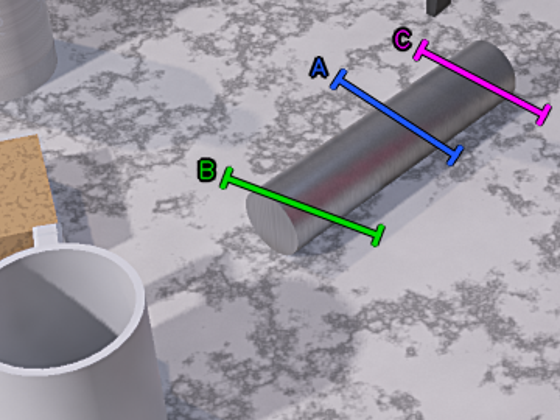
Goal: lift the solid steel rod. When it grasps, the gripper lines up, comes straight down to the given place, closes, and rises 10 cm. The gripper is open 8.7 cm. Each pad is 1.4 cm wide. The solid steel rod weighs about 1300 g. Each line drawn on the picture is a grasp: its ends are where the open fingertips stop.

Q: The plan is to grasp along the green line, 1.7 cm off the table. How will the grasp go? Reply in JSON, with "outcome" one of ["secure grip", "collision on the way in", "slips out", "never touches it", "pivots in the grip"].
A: {"outcome": "pivots in the grip"}
